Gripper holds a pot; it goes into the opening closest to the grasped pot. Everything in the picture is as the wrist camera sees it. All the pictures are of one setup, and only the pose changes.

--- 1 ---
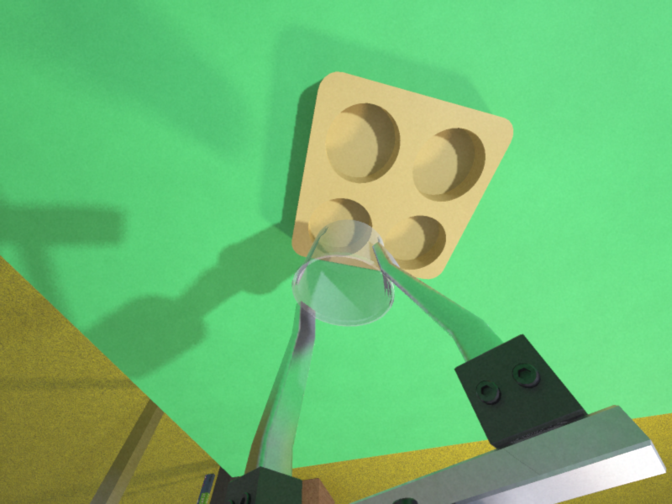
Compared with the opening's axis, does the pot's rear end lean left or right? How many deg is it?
left, 10.1 deg
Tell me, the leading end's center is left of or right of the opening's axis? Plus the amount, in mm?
right, 3.7 mm
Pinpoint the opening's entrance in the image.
(340, 229)
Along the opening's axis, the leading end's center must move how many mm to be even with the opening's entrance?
34.4 mm

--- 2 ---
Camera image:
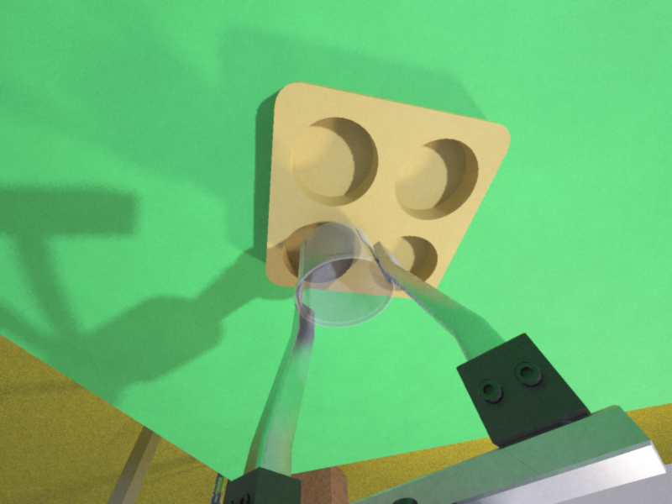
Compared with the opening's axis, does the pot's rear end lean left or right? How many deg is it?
right, 4.2 deg
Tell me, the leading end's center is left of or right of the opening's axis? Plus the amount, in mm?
right, 10.2 mm
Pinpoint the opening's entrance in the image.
(318, 255)
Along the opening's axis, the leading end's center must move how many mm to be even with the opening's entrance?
6.8 mm

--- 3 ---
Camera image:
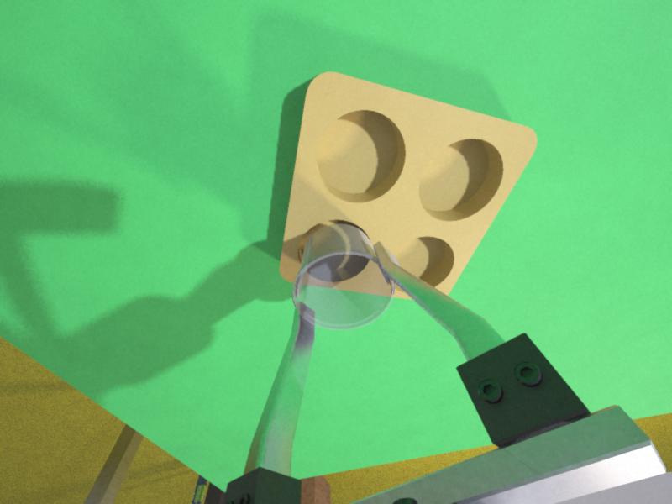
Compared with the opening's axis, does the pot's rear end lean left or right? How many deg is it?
left, 0.2 deg
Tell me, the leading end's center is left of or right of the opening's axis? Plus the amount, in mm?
right, 1.6 mm
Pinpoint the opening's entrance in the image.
(335, 253)
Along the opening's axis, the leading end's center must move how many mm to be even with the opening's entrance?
3.3 mm

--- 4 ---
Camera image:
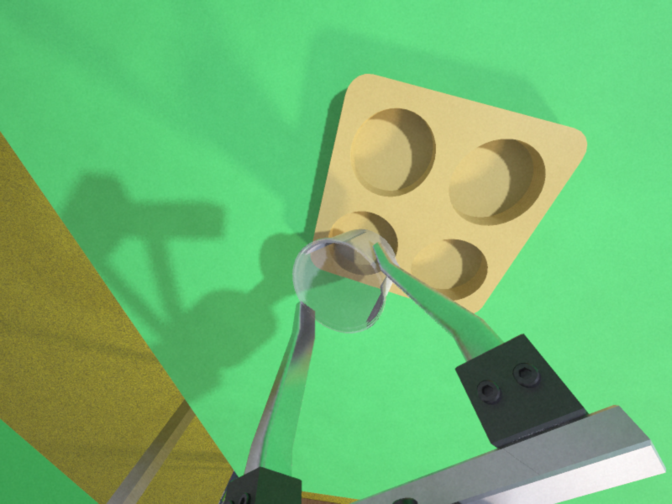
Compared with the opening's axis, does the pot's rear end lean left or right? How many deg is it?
left, 16.4 deg
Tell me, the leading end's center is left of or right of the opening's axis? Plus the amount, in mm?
right, 3.2 mm
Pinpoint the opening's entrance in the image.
(362, 245)
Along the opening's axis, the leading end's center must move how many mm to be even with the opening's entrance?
16.1 mm
